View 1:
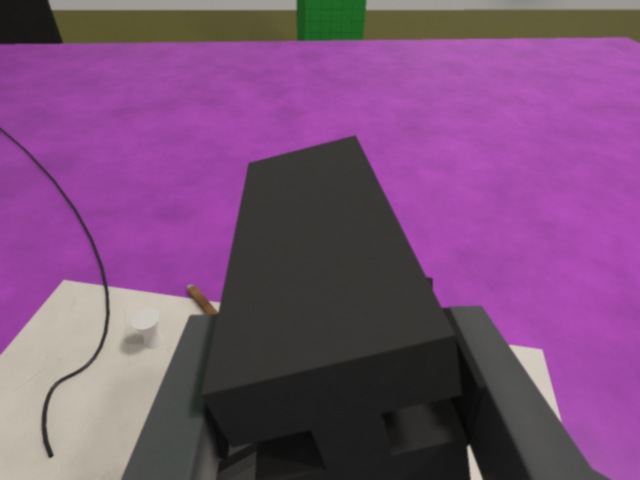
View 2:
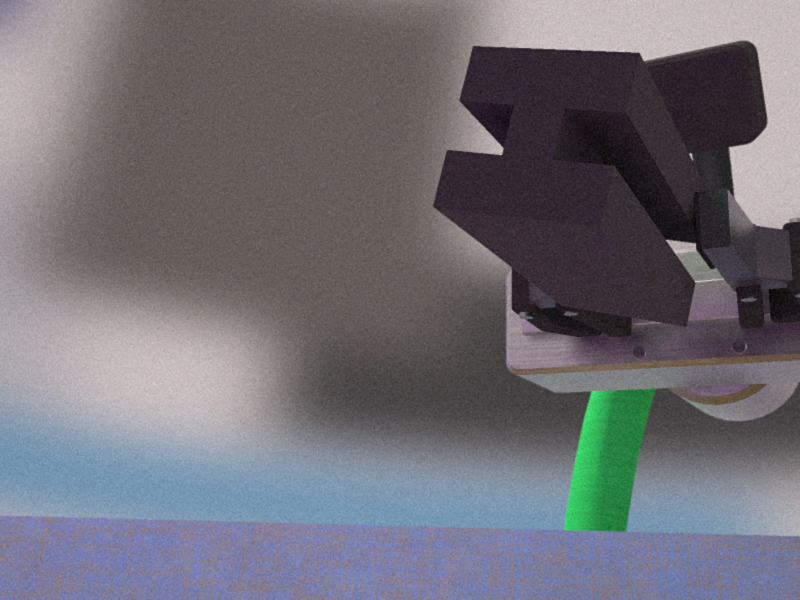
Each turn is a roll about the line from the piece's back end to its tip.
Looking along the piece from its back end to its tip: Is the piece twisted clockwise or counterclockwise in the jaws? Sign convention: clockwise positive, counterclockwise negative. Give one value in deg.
-13.8
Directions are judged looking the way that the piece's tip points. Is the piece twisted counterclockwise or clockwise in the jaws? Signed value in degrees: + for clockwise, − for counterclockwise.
-13.8
